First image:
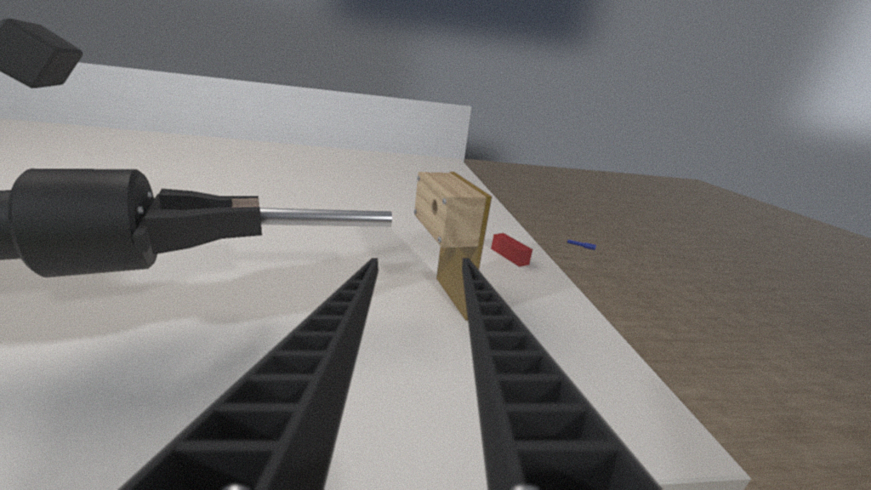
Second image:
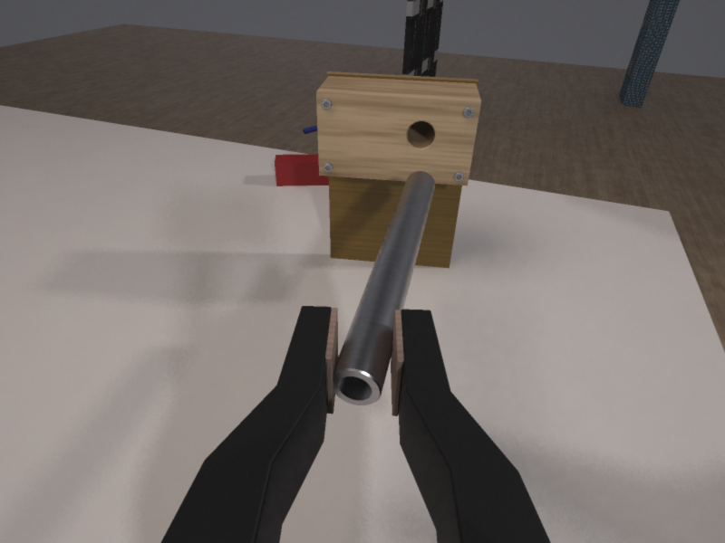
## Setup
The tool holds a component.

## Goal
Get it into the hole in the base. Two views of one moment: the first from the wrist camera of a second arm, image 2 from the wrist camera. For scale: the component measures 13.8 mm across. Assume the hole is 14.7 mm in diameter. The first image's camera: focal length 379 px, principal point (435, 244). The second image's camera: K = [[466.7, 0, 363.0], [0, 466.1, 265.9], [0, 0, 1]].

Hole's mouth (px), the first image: (434, 207)
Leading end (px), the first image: (391, 219)
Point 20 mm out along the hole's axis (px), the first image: (413, 208)
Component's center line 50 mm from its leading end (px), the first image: (332, 217)
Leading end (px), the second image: (420, 184)
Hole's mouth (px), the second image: (420, 135)
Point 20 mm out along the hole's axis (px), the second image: (420, 149)
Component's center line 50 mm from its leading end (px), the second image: (402, 239)
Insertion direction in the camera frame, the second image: [0.12, -0.57, 0.81]
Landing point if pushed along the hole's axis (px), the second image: (421, 152)
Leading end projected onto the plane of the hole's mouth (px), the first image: (433, 218)

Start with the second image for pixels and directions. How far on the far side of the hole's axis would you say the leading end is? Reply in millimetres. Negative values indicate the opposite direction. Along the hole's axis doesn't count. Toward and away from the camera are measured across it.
9.7

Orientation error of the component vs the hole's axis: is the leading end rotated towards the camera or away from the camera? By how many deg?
0°

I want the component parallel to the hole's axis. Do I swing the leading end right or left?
Left

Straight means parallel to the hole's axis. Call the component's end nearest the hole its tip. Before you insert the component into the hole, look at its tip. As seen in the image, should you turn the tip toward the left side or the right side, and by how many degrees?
The left side, 7 degrees

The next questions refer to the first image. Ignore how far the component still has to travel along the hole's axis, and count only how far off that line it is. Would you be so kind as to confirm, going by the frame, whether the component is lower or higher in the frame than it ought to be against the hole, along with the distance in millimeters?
Lower, 9.5 mm

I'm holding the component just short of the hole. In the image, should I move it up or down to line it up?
up
